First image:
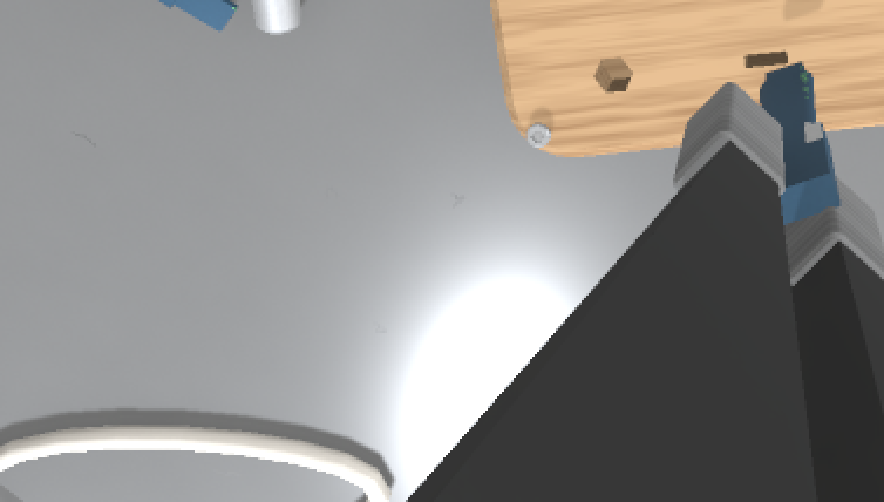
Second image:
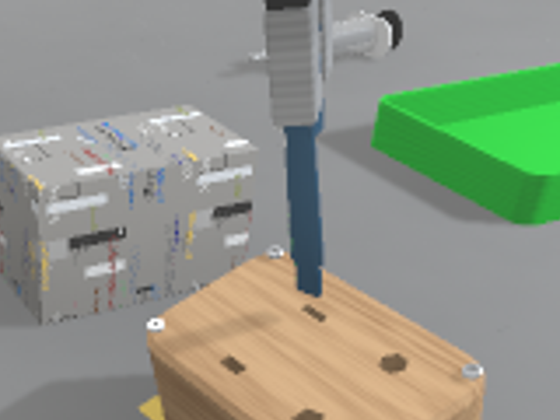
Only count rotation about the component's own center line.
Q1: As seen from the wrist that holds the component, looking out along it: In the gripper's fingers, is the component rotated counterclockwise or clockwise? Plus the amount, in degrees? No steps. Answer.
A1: clockwise, 28°
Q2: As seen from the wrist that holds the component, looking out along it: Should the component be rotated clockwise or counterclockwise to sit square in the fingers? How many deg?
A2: counterclockwise, 28°
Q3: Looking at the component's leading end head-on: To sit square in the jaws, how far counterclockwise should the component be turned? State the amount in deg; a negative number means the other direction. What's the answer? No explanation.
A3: -28
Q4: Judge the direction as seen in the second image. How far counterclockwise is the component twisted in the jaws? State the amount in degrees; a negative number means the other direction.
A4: -28
